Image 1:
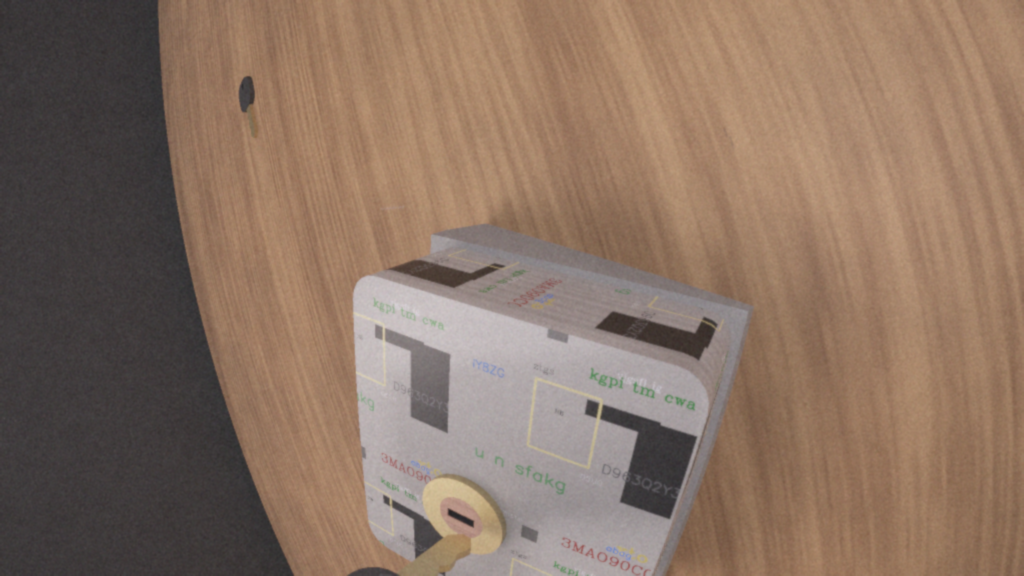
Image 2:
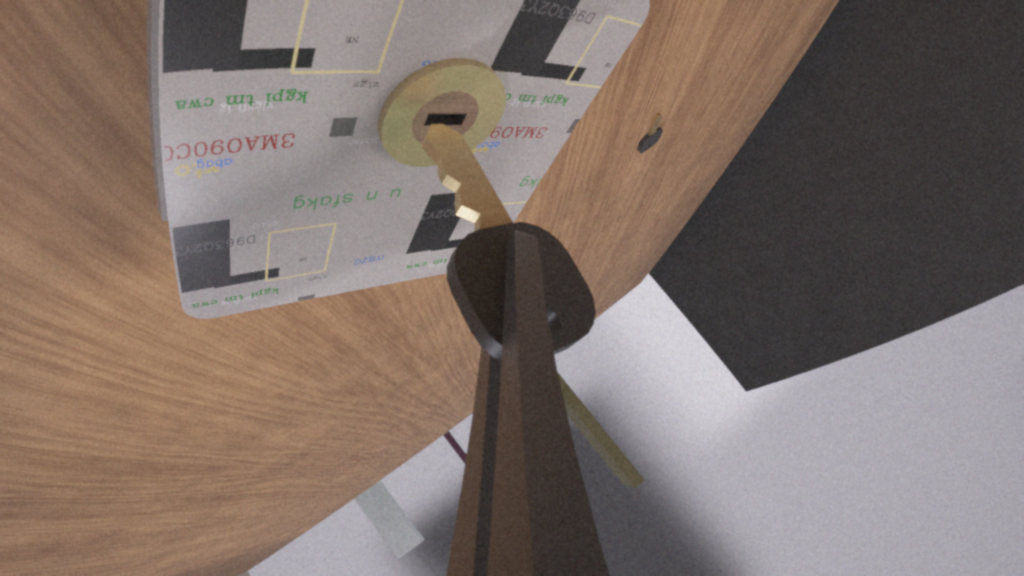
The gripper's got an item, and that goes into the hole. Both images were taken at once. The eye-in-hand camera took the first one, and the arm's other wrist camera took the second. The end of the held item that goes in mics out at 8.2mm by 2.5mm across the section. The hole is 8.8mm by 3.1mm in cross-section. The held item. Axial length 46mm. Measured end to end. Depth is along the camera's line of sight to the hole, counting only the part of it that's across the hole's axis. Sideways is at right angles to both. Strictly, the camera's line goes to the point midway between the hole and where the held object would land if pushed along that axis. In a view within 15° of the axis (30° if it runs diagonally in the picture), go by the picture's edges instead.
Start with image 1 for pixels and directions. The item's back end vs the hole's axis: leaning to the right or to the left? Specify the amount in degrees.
left, 6°

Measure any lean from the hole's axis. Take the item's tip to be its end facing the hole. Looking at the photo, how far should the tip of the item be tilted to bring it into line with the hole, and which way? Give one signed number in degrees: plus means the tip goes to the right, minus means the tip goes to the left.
-6°

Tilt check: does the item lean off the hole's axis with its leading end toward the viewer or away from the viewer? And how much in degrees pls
away, 3°
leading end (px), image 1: (466,539)
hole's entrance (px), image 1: (460,517)
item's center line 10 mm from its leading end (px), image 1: (443,558)
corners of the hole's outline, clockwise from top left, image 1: (447,507), (474,520), (473,528), (447,515)
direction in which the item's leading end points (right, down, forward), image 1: [0.54, -0.16, 0.83]
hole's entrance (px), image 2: (445,119)
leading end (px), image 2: (434,129)
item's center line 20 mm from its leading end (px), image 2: (482,214)
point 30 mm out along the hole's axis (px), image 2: (514,236)
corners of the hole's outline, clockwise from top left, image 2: (428,113), (467,113), (461,125), (423,125)
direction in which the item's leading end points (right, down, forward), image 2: [-0.46, -0.85, 0.27]
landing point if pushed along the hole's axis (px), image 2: (425,113)
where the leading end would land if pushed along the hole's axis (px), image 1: (476,529)
